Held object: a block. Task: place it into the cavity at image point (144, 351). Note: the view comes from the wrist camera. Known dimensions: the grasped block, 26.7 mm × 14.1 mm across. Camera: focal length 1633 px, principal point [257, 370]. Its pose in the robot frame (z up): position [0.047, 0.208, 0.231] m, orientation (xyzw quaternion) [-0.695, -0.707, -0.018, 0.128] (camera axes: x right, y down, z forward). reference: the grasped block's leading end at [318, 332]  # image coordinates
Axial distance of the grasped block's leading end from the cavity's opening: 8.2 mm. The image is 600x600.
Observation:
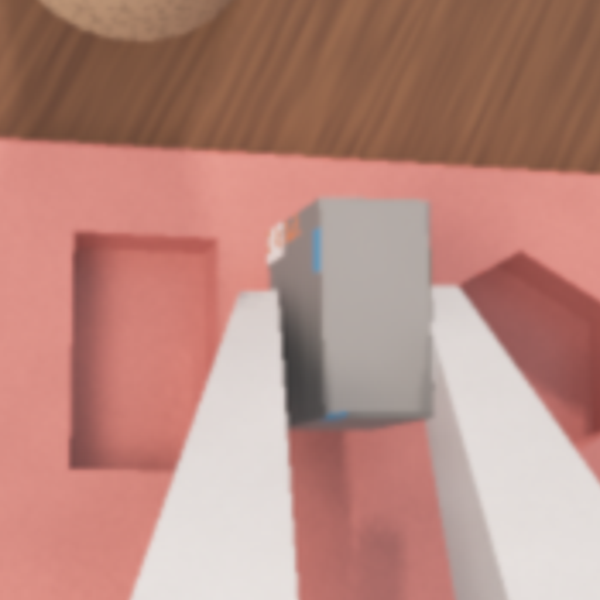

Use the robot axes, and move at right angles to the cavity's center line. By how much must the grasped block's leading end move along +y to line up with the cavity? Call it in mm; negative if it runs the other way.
-22.5

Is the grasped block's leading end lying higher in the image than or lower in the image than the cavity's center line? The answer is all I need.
Higher

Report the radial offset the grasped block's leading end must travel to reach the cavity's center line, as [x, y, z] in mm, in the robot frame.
[2.1, -22.5, 0.0]

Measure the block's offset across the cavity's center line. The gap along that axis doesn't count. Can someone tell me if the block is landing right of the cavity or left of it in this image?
It's landing right of it.

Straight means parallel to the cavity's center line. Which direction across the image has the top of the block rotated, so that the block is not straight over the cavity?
Right

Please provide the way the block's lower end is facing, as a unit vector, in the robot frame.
[-0.05, -0.05, -1.00]

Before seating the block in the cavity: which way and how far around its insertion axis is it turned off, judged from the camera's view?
counterclockwise 2°

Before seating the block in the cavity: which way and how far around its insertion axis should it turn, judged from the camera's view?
clockwise 2°

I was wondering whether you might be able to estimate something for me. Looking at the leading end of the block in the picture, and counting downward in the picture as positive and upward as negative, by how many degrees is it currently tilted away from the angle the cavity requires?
-3°

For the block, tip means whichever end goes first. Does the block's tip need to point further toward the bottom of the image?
Yes
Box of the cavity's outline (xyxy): [68, 231, 217, 472]
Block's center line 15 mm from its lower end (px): [353, 317]
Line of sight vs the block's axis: 18 degrees
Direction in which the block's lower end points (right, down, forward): [-0.25, 0.10, 0.96]
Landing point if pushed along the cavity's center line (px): [304, 342]
